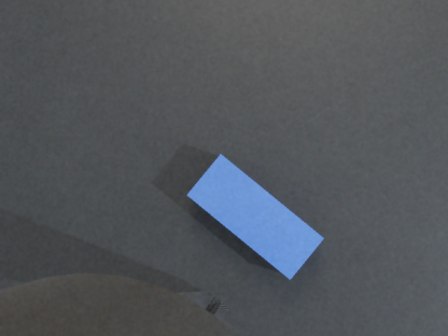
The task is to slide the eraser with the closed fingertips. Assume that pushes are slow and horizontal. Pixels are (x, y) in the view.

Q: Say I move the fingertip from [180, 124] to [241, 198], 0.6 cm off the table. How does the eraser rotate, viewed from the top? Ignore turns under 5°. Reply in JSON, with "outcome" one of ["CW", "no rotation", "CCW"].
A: {"outcome": "no rotation"}
